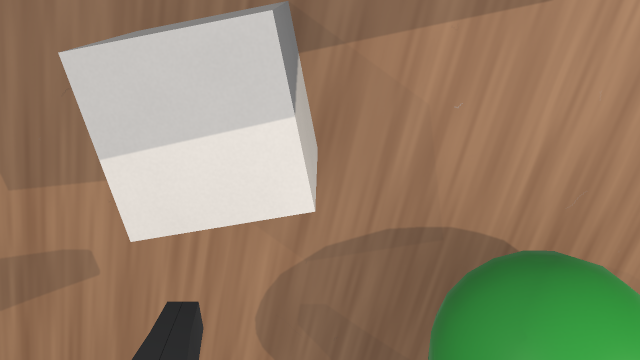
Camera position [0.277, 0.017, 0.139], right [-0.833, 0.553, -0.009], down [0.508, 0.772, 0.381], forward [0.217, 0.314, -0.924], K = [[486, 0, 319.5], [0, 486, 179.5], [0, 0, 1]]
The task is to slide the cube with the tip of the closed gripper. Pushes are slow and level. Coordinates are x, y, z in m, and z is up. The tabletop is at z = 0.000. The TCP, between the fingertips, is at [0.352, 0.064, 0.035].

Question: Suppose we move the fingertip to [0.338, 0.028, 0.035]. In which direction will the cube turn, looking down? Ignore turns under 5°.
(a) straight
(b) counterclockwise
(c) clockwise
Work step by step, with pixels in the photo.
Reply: The push goes from [186, 311] to [133, 177].
In the photo, it goes mostly up.
The center of mass is at [216, 111]. Projected to the push's height, it's at [203, 125].
The push's line passes left of the center of mass.
Pushing up, left of the center of mass, turns it clockwise.
Answer: c
